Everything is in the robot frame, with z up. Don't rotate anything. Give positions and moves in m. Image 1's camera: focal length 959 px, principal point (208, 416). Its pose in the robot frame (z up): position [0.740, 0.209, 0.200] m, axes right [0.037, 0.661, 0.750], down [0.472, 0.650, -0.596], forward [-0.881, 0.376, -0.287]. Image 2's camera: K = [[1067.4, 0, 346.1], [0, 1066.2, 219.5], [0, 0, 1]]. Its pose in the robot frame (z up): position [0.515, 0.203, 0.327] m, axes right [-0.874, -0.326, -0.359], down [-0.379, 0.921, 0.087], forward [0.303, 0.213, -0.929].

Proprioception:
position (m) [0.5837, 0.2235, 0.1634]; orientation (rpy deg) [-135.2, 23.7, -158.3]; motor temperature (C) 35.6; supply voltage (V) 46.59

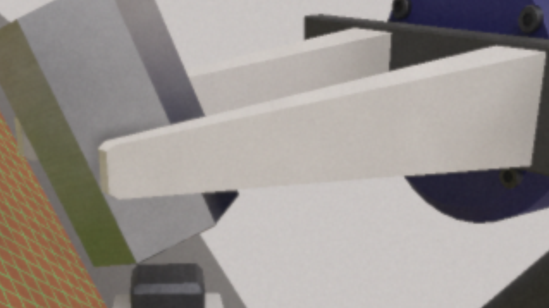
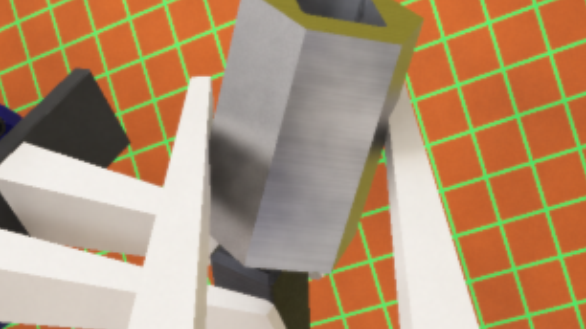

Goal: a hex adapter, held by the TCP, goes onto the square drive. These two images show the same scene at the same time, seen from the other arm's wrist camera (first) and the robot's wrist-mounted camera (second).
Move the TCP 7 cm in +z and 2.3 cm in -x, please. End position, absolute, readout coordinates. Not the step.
[0.5607, 0.2235, 0.2334]
